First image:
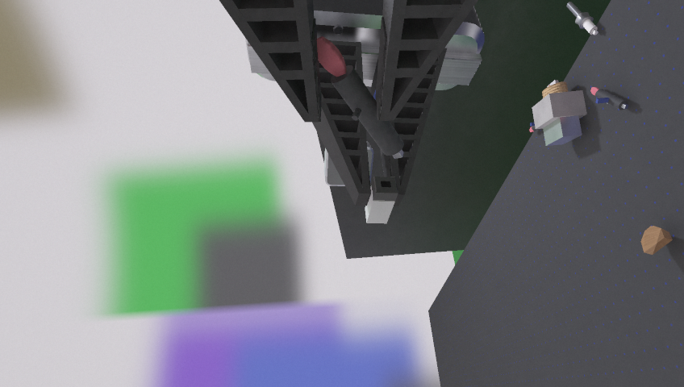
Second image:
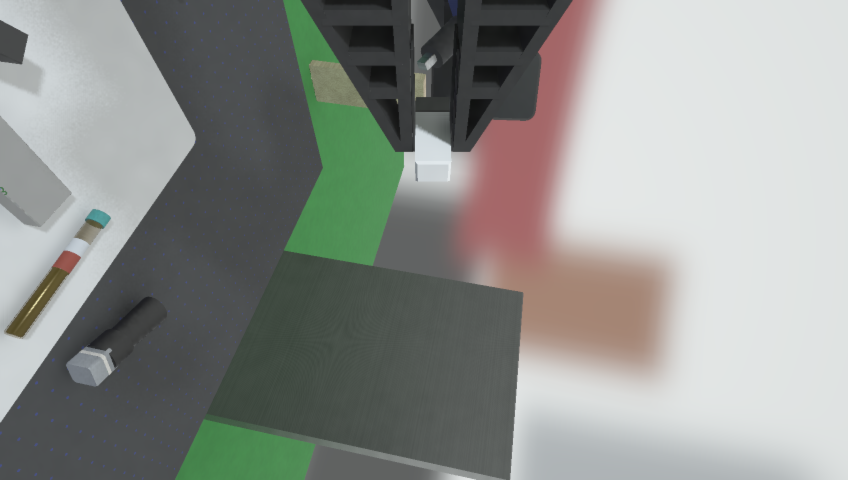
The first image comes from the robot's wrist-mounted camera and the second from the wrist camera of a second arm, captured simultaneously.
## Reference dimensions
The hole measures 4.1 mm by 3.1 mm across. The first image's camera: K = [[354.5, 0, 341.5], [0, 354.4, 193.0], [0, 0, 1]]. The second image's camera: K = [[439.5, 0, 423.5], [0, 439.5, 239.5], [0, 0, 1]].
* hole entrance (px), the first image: (385, 184)
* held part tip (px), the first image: (399, 155)
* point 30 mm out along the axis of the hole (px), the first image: (403, 129)
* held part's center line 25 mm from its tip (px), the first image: (365, 108)
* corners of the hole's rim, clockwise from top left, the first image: (380, 181), (390, 181), (391, 187), (381, 187)
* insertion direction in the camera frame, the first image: [-0.10, 0.59, 0.80]
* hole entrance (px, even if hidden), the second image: (432, 107)
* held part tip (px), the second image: (422, 66)
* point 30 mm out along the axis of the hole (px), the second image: (431, 40)
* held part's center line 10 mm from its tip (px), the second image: (442, 45)
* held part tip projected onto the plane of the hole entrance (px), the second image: (421, 97)
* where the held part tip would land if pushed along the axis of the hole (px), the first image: (391, 177)

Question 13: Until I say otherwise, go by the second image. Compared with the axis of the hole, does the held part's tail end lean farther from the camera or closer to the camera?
closer

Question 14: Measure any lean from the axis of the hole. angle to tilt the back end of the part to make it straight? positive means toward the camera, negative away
-9°

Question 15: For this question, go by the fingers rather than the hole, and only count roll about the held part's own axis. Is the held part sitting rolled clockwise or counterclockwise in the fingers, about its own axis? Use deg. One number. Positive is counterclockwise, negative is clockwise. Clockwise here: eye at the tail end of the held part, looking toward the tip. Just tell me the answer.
-23

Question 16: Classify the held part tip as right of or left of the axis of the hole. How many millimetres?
2.9 mm left

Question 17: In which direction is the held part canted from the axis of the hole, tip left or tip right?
left

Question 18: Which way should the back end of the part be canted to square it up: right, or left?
It should be canted left.

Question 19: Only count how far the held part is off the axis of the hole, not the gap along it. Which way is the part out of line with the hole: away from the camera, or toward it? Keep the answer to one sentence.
It is out of line toward the camera.

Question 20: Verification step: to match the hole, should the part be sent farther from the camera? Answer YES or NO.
YES

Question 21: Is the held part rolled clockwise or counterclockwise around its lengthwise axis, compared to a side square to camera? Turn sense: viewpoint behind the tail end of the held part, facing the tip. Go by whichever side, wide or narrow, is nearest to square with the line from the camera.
counterclockwise

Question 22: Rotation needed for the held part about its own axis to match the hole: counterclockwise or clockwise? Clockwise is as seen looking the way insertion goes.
counterclockwise
